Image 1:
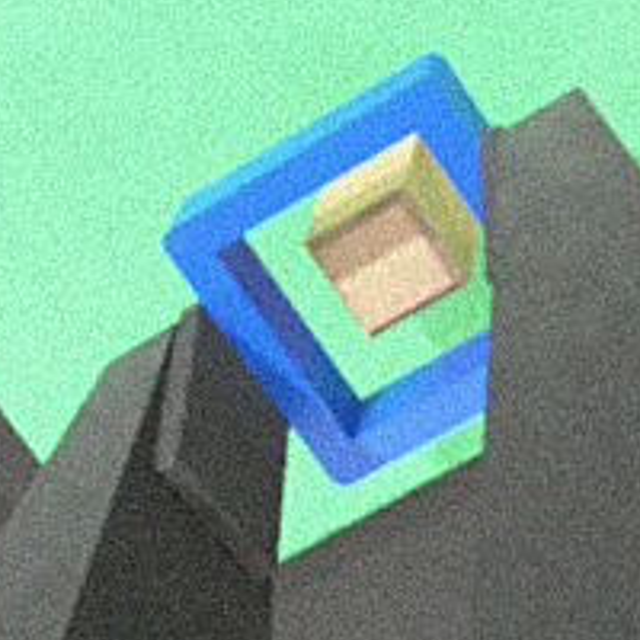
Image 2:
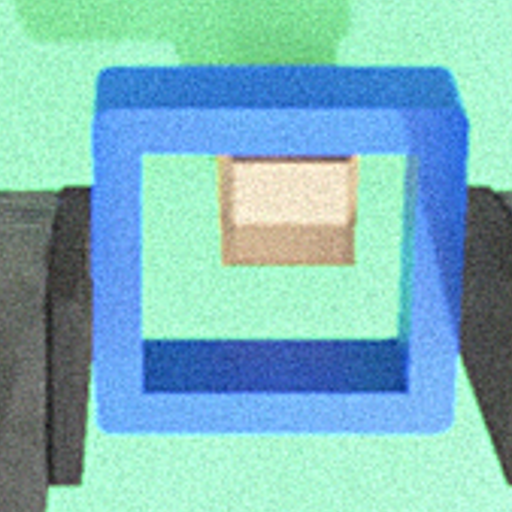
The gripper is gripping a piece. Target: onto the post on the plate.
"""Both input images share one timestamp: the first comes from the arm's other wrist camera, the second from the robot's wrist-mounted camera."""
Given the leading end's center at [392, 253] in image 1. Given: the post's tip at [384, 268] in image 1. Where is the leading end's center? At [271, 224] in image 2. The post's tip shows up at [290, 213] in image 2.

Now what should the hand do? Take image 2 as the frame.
It's lined up and straight, so guide it straight on.
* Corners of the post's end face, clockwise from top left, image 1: [315, 252], [398, 203], [453, 283], [370, 330]
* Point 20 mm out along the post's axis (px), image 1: [354, 375]
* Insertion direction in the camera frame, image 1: [0.09, -0.30, 0.95]
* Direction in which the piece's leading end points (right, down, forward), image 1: [0.10, -0.31, 0.95]
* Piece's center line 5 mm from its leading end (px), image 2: [275, 259]
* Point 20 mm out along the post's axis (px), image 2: [309, 365]
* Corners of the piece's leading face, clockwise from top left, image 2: [94, 64], [455, 63], [439, 375], [97, 376]
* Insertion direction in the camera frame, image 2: [0.00, -0.32, 0.95]
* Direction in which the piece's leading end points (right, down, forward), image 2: [0.00, -0.32, 0.95]
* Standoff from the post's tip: 0.02 cm
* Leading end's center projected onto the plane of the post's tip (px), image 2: [271, 222]
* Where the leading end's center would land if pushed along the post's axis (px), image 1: [392, 252]
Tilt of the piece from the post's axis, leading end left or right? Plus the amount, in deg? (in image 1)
0°
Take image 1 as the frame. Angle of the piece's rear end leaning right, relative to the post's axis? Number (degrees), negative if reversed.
0
